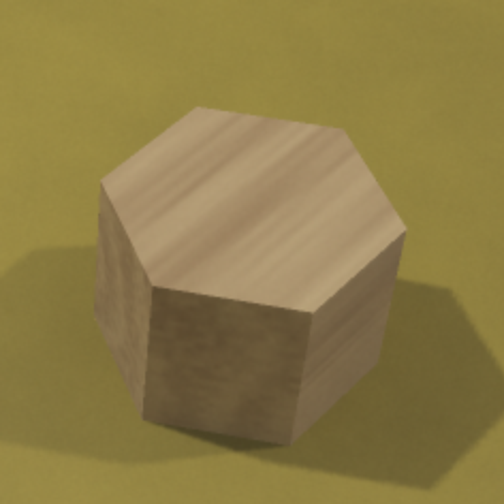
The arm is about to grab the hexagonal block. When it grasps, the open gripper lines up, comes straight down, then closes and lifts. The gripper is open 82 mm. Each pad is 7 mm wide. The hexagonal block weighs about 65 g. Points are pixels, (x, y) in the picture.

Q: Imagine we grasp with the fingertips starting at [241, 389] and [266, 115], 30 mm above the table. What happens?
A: It's held firmly, and lifts cleanly.
